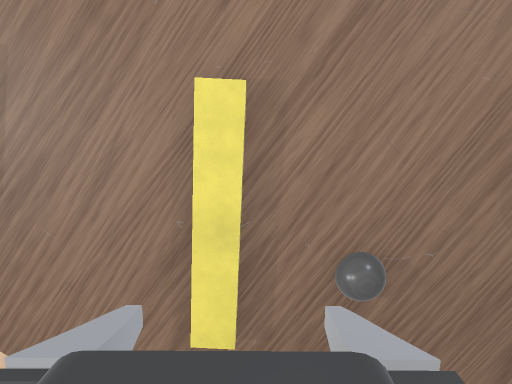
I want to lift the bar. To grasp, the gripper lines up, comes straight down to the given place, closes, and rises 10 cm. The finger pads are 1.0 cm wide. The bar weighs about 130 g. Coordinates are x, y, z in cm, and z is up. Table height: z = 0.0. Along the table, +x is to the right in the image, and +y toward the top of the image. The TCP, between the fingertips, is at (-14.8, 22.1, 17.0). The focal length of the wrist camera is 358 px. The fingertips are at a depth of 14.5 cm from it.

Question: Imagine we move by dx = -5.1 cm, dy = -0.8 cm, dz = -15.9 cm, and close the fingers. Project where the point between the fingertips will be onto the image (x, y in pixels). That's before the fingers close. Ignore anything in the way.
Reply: (186, 223)

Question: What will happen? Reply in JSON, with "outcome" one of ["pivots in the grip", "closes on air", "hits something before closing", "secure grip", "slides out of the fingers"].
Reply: {"outcome": "hits something before closing"}
